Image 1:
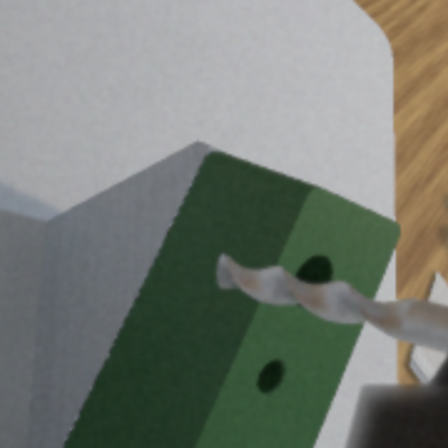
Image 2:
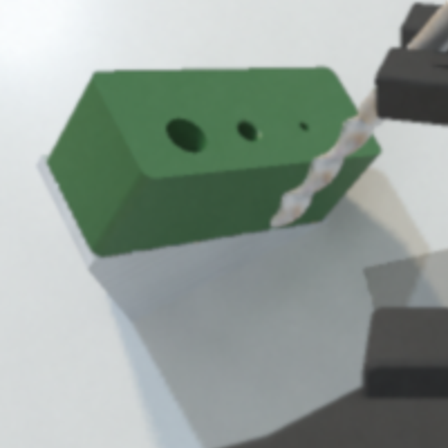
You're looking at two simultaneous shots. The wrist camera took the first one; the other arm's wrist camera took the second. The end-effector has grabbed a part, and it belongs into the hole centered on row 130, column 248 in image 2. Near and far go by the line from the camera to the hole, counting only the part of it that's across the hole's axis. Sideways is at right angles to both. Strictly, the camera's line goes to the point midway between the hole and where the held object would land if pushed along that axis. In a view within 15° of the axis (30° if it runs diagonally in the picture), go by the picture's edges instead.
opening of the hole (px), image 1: (271, 377)
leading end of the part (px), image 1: (223, 271)
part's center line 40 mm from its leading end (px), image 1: (413, 320)
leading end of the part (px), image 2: (279, 220)
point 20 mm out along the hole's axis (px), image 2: (288, 75)
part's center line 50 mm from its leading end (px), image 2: (396, 84)
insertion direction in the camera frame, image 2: [-0.55, 0.54, 0.64]
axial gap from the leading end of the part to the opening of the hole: 10.5 mm
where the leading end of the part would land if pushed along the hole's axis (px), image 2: (256, 247)
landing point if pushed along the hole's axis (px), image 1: (182, 252)
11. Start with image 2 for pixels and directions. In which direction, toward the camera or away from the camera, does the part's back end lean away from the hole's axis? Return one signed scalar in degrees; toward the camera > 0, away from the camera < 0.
8.6
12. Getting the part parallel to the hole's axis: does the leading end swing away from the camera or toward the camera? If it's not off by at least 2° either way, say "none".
toward
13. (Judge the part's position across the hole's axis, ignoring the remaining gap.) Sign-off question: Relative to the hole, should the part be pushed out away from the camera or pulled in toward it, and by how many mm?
Out away from the camera, 30.7 mm
